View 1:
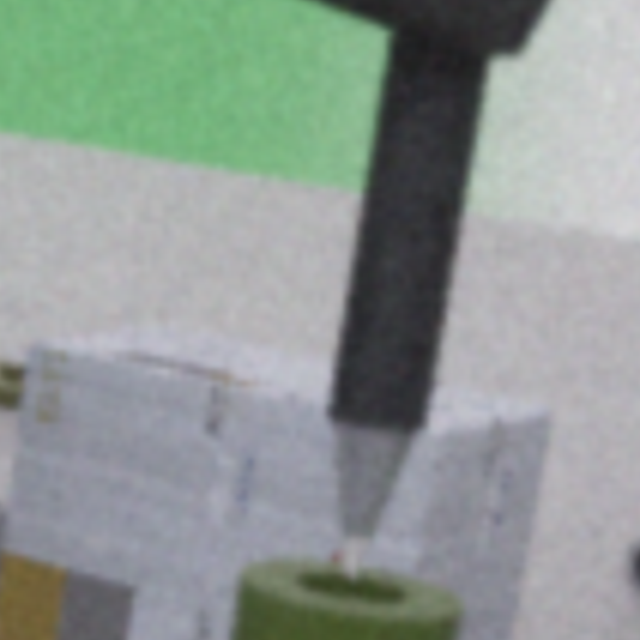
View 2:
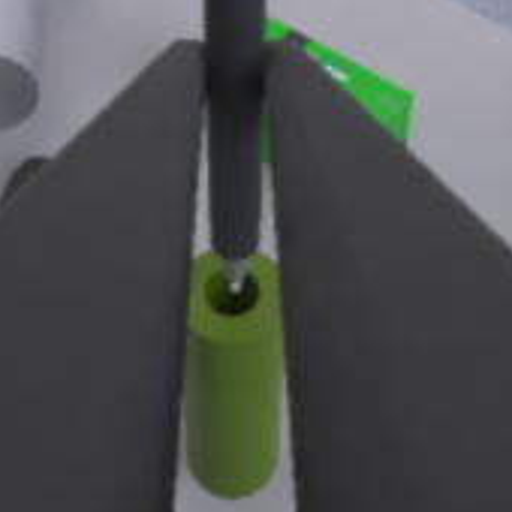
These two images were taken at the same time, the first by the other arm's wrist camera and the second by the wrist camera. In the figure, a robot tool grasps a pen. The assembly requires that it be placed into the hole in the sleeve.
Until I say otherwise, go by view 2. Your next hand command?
It's lined up and straight, so guide it straight in.
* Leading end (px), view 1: (350, 574)
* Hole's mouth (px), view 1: (351, 587)
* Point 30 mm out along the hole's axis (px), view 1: (413, 220)
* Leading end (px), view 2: (234, 289)
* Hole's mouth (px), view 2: (232, 291)
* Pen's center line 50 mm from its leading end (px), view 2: (234, 53)
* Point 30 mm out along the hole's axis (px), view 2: (231, 163)
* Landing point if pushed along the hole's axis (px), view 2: (234, 294)
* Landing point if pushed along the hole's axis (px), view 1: (347, 588)
